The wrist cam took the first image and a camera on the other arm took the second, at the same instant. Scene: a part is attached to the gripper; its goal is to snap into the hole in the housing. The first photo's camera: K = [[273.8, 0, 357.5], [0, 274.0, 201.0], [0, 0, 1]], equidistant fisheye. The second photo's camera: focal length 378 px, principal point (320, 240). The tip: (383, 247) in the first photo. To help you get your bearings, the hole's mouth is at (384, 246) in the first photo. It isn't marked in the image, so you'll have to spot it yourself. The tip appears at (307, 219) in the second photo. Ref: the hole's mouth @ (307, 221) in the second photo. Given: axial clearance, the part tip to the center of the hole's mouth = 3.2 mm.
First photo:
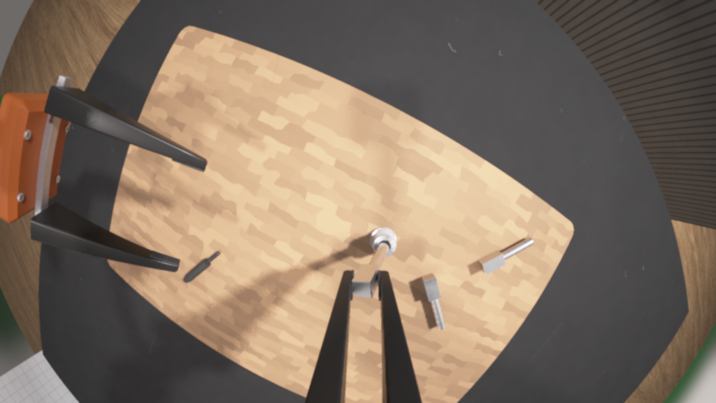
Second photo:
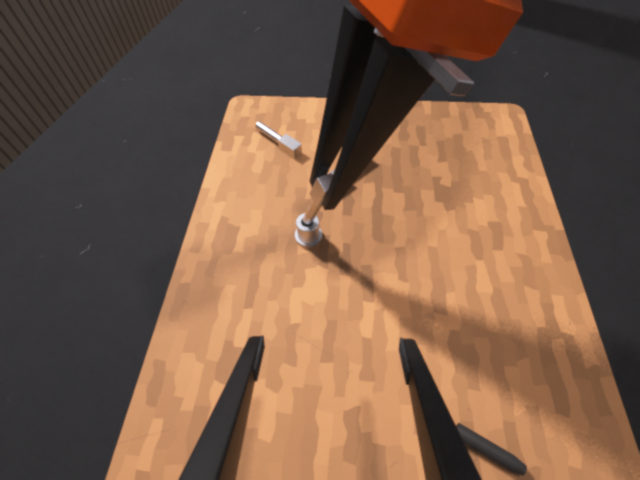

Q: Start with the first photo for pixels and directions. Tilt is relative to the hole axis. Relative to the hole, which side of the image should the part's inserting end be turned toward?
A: Left

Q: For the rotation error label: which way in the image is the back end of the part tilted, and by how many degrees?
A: Left, 18.3°

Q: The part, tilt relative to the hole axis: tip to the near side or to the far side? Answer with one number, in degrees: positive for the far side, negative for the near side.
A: -7.5

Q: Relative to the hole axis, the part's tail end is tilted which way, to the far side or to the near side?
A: far side

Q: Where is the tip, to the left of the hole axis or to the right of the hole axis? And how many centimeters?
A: left, 0.07 cm
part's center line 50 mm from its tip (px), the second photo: (327, 185)
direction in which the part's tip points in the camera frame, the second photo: [-0.27, 0.37, 0.89]
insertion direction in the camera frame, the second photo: [0.02, 0.55, 0.84]
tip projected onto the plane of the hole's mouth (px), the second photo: (307, 222)
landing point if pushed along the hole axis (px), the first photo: (383, 246)
